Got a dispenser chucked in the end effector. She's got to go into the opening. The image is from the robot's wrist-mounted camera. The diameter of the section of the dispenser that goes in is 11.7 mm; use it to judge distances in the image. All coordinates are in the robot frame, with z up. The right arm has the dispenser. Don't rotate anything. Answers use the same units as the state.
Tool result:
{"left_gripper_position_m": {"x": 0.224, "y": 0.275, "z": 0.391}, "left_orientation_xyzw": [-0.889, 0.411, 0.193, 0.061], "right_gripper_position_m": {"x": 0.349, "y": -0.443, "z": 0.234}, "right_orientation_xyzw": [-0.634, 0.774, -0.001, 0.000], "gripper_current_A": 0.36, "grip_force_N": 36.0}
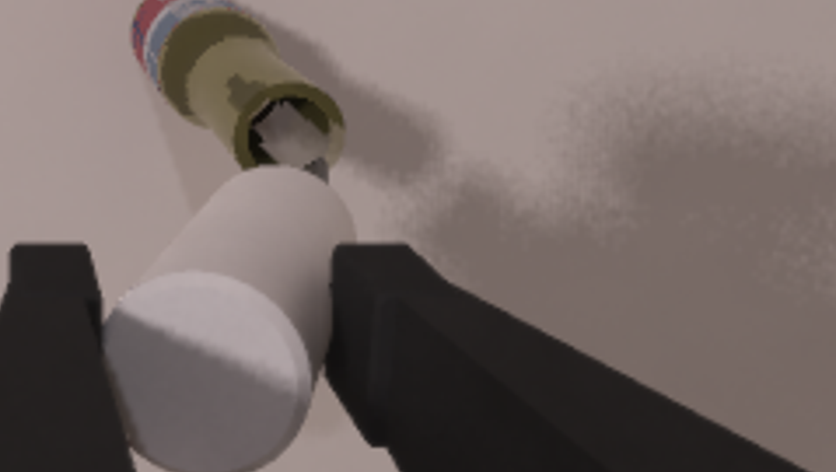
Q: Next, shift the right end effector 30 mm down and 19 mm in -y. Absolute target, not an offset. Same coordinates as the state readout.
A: {"x": 0.349, "y": -0.462, "z": 0.204}

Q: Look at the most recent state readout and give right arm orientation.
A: [-0.634, 0.774, -0.001, 0.000]
